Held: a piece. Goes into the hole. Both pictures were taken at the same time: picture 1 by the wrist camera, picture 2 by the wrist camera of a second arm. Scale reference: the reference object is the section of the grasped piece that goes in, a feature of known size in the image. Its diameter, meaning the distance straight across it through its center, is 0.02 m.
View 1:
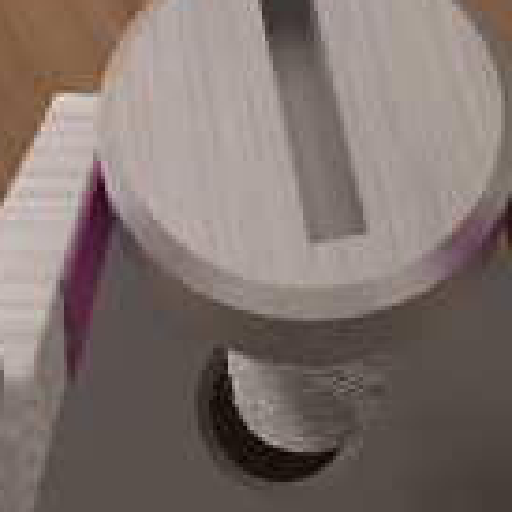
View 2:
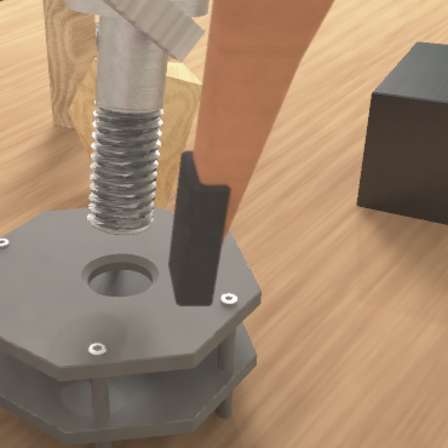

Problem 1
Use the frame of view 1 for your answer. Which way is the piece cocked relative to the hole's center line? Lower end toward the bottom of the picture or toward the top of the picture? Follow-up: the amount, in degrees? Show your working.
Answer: Lower end at [307, 378]
50 mm back along its center line: [308, 222]
If it were straight, that would be at [351, 291]
The difference has a component of 69.9 px toward the top of the picture
At about 9.84 px/mm, that's 69.9 / 9.84 = 7.1 mm
Its rear end leans asin(7.1 / 50) = 8° that way, so its lower end points toward the bottom of the picture
Answer: Down, 8°
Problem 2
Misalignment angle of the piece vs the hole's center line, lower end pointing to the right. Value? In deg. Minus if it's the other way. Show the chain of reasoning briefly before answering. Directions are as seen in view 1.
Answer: Lower end at [307, 378]
50 mm back along its center line: [308, 222]
If it were straight, that would be at [351, 291]
The difference has a component of 41.1 px to the left
At about 9.84 px/mm, that's 41.1 / 9.84 = 4.2 mm
Its rear end leans asin(4.2 / 50) = 5° that way, so its lower end points to the right
Answer: 5
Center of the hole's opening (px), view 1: [282, 403]
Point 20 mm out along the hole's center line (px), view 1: [293, 378]
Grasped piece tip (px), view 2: [119, 223]
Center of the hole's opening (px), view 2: [119, 274]
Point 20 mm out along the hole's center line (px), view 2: [117, 219]
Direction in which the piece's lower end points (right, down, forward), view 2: [-0.03, 0.91, 0.41]
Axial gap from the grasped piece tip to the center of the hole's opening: 19.6 mm
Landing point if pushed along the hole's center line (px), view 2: [122, 277]
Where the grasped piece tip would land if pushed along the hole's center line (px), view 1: [295, 402]
